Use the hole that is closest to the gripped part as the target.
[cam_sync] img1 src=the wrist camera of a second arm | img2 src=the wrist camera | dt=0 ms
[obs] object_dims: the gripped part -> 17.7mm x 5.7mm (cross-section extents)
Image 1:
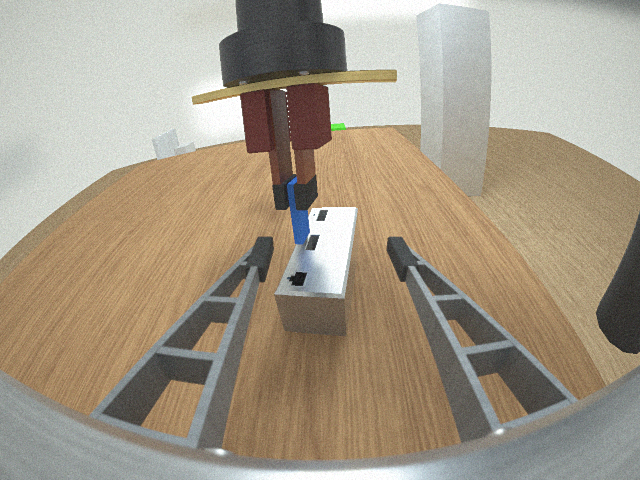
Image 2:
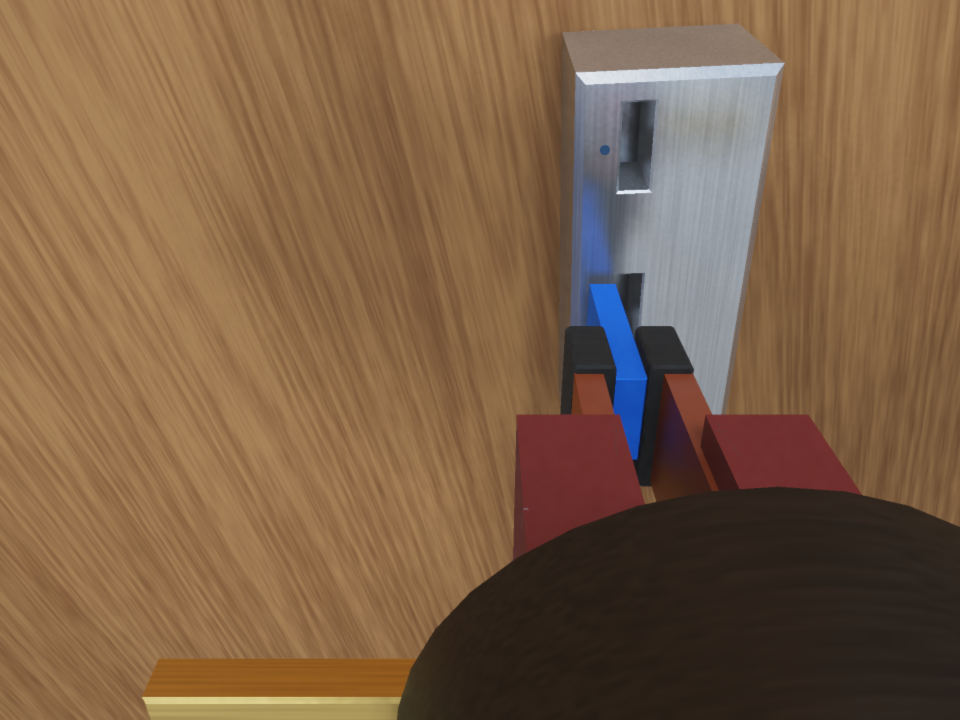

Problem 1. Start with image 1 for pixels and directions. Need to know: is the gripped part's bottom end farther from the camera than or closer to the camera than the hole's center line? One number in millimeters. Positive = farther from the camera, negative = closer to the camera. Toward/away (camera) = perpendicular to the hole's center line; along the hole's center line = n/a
+2
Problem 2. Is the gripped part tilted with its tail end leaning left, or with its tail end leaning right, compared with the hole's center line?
Right
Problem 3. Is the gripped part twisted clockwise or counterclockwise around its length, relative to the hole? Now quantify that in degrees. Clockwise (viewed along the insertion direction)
3 deg clockwise
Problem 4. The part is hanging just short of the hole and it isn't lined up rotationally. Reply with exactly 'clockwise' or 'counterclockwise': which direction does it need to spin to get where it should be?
counterclockwise
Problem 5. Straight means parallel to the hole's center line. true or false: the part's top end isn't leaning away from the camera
false
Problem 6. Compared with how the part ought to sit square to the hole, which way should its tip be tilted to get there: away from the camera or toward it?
Away from the camera
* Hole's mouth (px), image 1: [312, 242]
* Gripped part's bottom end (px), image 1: [302, 238]
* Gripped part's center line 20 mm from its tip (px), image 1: [299, 211]
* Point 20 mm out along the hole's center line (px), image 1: [309, 216]
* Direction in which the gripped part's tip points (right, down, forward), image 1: [0.09, 0.88, 0.47]
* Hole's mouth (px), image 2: [626, 310]
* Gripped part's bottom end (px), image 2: [599, 319]
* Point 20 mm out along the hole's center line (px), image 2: [639, 360]
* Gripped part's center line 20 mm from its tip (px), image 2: [611, 362]
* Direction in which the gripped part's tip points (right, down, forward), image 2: [0.01, -0.49, 0.87]
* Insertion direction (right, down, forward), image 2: [0.00, -0.57, 0.82]
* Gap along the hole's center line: 3 mm
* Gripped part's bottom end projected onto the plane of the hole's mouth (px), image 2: [597, 312]
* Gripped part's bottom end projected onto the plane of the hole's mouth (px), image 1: [303, 242]
